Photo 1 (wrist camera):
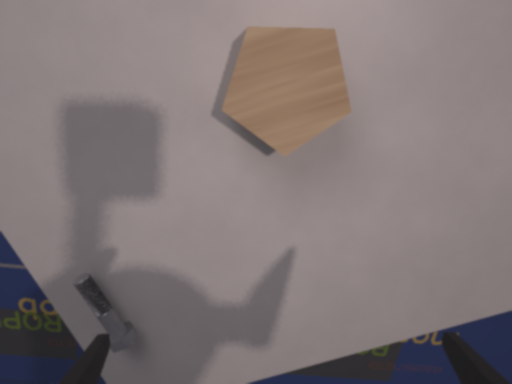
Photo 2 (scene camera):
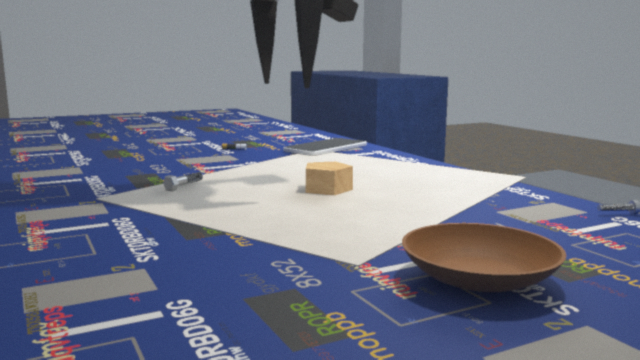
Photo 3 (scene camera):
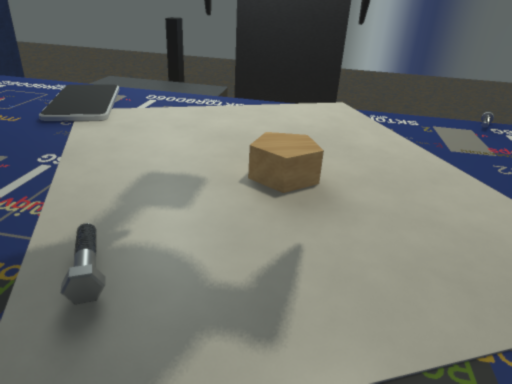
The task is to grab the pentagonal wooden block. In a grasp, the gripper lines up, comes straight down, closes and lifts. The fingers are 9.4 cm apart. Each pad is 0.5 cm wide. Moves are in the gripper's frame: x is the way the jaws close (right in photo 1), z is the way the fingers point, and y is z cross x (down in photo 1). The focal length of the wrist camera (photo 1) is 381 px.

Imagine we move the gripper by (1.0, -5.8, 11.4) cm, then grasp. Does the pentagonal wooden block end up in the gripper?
Yes

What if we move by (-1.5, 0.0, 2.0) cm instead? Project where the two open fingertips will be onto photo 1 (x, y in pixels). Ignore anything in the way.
(82, 293) and (367, 293)

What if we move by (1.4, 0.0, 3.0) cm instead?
(178, 275) and (442, 275)

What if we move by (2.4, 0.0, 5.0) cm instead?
(210, 245) and (440, 245)
